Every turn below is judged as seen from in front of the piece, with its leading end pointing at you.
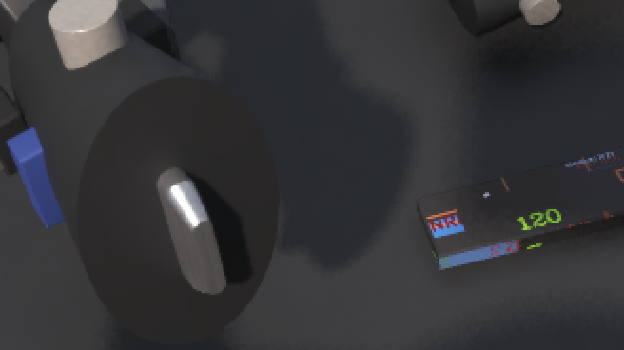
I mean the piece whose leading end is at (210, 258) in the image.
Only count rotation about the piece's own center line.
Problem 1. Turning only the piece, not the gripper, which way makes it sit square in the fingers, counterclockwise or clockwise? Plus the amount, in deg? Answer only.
counterclockwise, 2.5°
